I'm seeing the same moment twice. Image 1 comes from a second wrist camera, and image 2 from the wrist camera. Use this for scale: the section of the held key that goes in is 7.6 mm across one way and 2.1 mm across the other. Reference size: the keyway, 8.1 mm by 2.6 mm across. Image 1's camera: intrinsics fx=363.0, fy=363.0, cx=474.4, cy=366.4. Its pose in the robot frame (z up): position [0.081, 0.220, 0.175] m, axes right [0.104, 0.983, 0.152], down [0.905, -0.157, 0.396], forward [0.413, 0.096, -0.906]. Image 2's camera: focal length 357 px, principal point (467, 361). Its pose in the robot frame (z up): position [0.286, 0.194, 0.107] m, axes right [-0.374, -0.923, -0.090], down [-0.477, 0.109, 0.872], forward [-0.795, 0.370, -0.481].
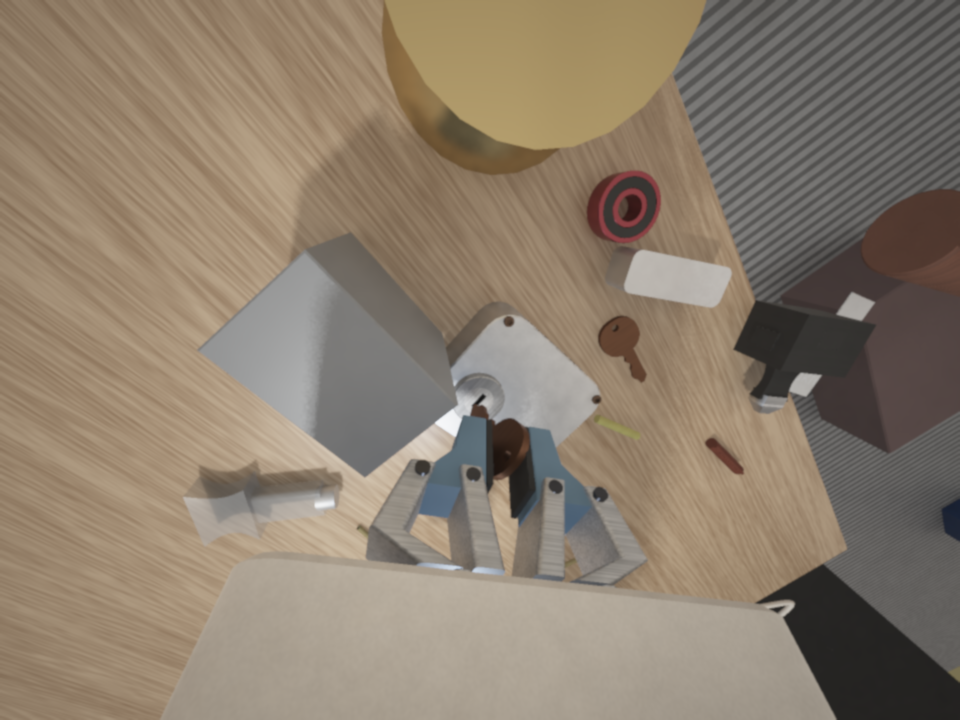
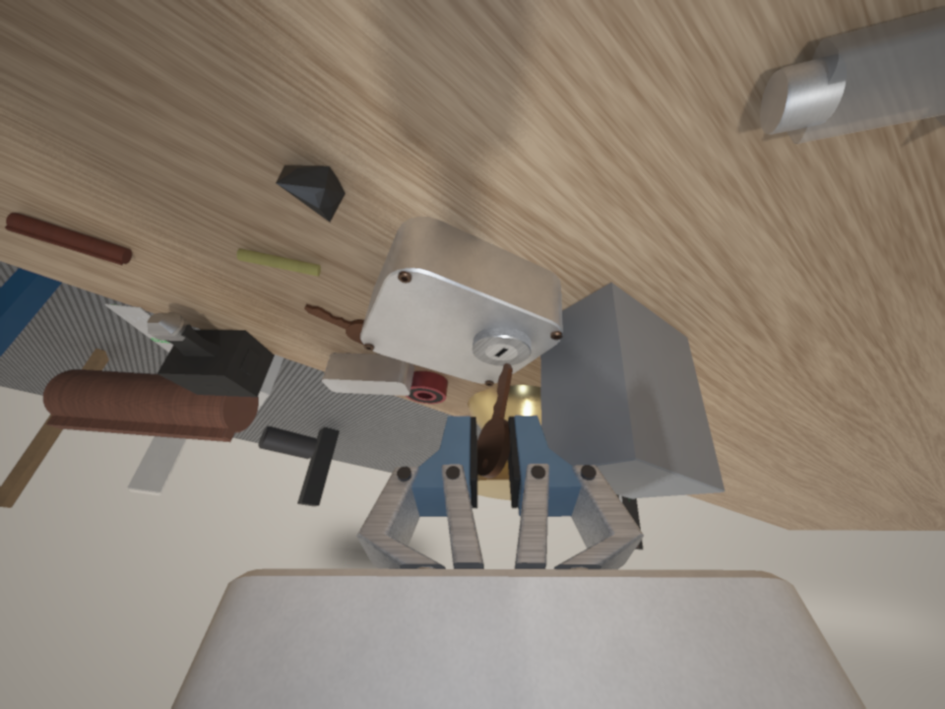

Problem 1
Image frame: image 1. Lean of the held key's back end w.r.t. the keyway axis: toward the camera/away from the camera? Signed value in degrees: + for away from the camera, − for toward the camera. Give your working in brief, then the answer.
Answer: If it were straight, the held key would be seen about 31° from end-on
It's seen about 31° from end-on
Its back end leans 31 - 31 = 0°
=> 0

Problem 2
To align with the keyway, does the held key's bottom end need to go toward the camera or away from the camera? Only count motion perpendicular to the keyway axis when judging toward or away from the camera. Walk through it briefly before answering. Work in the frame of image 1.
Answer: Image 1: tip at (475, 406), keyway at (478, 401)
Image 2: tip at (507, 364), keyway at (501, 352)
Let g be the gap along the axis, d the offset away from image 1's camera, and s the offset to the right in image 1
s ≈ -2.4 mm
In image 1 it looks 1.8 mm out along the axis: 0.51 g + 0.86 d + 0.01 s = 1.8
In image 2 it looks 4.7 mm out along the axis: 0.86 g - 0.45 d + 0.24 s = 4.7
Solving: g = 5.5 mm, d = -1.2 mm
=> Away

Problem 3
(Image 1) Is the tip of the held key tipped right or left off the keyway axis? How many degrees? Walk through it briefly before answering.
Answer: Tip at (475, 406)
30 mm back along its center line: (498, 442)
If it were straight, that would be at (487, 447)
The difference has a component of 12.1 px right
At about 2.71 px/mm, that's 12.1 / 2.71 = 4.5 mm
Its back end leans asin(4.5 / 30) = 9° that way, so its tip points left
=> 9° left

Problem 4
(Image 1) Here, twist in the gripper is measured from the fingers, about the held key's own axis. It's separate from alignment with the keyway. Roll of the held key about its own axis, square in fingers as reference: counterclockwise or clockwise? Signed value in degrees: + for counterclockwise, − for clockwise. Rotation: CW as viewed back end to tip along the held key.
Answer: -28
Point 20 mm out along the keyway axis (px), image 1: (486, 424)
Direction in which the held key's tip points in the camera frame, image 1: [-0.29, -0.34, 0.90]
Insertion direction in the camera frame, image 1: [-0.15, -0.40, 0.91]
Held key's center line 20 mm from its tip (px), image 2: (498, 410)
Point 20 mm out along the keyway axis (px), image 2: (498, 396)
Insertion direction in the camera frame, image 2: [0.09, -0.87, 0.48]
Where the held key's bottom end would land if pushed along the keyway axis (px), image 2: (507, 352)
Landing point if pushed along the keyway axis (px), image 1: (473, 400)

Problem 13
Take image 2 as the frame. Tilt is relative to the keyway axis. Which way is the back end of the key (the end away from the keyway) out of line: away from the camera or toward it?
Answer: Away from the camera

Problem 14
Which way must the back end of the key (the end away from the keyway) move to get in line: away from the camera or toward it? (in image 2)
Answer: Toward it

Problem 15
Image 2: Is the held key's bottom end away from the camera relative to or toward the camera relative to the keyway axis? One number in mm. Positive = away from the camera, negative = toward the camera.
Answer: -0.1
